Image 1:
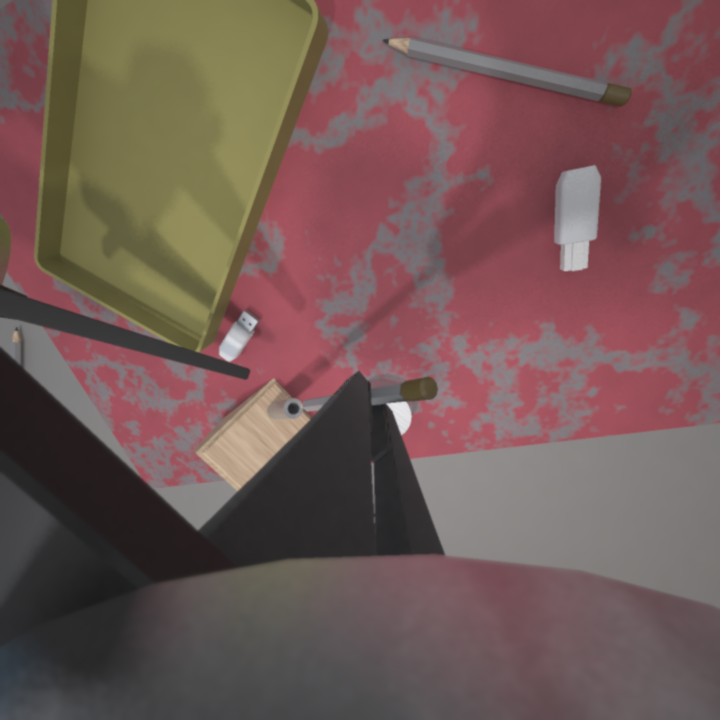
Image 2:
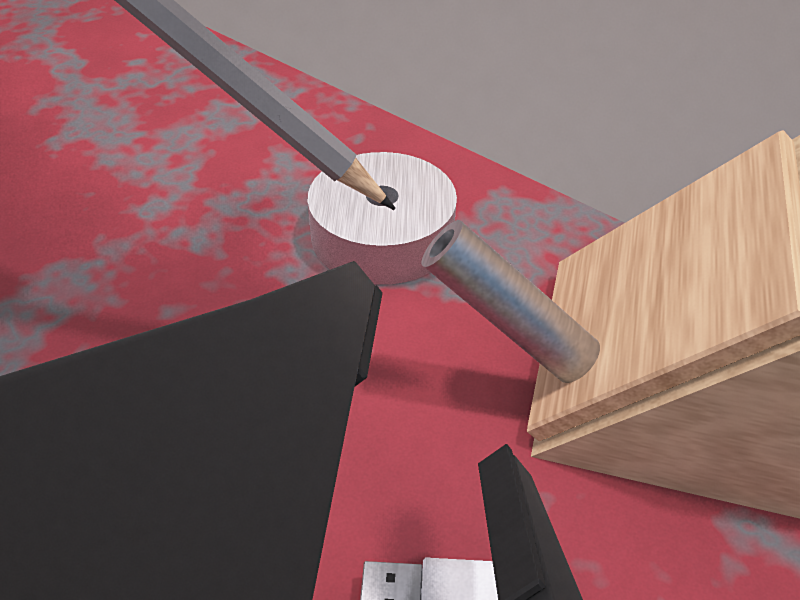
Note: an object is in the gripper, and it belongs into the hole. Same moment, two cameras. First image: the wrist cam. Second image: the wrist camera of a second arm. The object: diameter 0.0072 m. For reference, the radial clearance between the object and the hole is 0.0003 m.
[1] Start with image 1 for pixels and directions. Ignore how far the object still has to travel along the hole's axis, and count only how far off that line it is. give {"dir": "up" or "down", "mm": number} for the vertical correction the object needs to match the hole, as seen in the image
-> {"dir": "down", "mm": 1}

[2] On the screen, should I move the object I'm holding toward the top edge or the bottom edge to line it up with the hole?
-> bottom

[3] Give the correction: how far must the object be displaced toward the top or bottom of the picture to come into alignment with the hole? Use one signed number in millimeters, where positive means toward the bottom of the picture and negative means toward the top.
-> +1 mm
